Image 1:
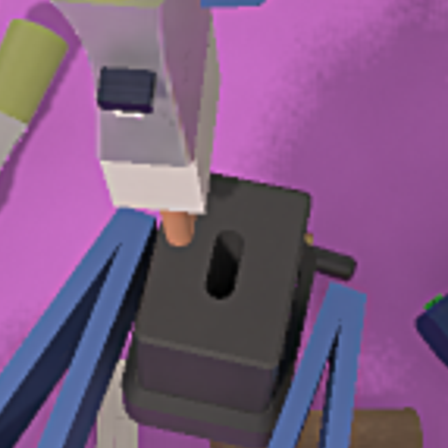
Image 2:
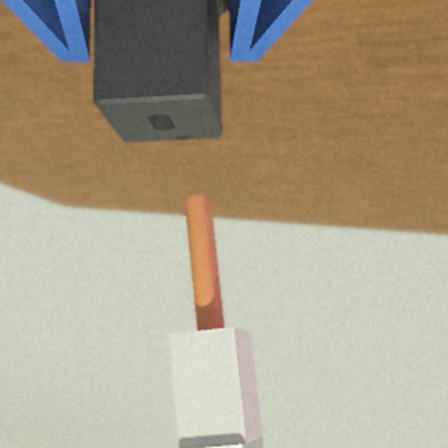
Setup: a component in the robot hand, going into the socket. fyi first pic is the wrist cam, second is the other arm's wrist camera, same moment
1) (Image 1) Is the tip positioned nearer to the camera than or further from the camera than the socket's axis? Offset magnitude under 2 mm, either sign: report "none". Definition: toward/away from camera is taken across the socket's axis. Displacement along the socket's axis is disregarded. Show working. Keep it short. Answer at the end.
Image 1: tip at (182, 212), socket at (224, 264)
Image 2: tip at (198, 200), socket at (161, 122)
Let g be the gap along the axis, d the offset away from image 1's camera, and s the offset to the right in image 1
s ≈ -3.6 mm
In image 1 it looks 3.7 mm out along the axis: 0.31 g + 0.95 d + 0.03 s = 3.7
In image 2 it looks 8.2 mm out along the axis: 0.96 g + 0.27 d + 0.09 s = 8.2
Solving: g = 8.5 mm, d = 1.2 mm
Answer: none
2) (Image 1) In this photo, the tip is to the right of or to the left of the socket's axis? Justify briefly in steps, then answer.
Tip at (182, 212), socket at (224, 264)
Gap along the axis ≈ 8.5 mm
Pushed straight in, it lands at (181, 247)
Its miss has a component of 43.7 px to the left
Scale that way ≈ 12.24 px/mm
Offset = 43.7 / 12.24 = 3.6 mm
Answer: Left
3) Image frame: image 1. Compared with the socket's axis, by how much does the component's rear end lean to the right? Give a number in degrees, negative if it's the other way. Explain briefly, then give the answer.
Tip at (182, 212)
30 mm back along its center line: (146, 43)
If it were straight, that would be at (185, 49)
The difference has a component of 39.0 px to the left
At about 15.86 px/mm, that's 39.0 / 15.86 = 2.5 mm
Its rear end leans asin(2.5 / 30) = 5° that way, so its tip points to the right
Answer: -5
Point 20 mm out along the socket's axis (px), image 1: (232, 176)
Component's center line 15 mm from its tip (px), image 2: (212, 343)
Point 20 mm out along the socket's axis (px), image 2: (163, 309)
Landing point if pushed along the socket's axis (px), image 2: (196, 122)
